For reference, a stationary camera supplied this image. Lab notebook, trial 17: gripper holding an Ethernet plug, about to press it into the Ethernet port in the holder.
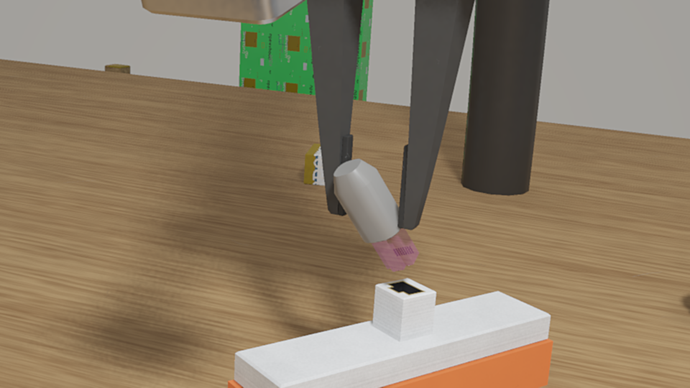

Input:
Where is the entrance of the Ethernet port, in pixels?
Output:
(405, 287)
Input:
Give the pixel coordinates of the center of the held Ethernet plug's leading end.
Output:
(403, 261)
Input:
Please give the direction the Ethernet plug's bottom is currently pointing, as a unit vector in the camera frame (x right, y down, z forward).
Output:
[0.48, 0.78, 0.40]
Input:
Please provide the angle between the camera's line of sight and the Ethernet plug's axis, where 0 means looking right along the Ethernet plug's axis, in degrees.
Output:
61
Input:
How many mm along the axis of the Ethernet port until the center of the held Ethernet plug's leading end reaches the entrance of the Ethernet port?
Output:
10.9 mm
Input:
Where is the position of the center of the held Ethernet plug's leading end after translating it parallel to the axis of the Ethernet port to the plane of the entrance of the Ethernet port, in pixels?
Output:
(401, 289)
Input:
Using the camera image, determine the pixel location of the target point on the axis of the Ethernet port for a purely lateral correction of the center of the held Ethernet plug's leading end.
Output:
(408, 260)
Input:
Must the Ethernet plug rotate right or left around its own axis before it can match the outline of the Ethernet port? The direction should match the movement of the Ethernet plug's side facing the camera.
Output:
Left
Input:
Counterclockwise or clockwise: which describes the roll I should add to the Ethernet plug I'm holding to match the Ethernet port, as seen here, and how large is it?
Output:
Clockwise, 26°.
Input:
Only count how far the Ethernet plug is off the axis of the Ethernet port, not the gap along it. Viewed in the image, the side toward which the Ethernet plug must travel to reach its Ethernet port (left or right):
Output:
Right
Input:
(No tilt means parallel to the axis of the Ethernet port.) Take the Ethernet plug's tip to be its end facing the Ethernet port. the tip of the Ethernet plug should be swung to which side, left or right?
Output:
left
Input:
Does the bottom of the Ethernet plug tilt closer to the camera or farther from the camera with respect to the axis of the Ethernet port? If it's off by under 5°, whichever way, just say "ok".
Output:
Farther
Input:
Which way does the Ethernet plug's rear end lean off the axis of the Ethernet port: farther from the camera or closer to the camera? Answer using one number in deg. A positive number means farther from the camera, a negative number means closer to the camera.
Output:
-16
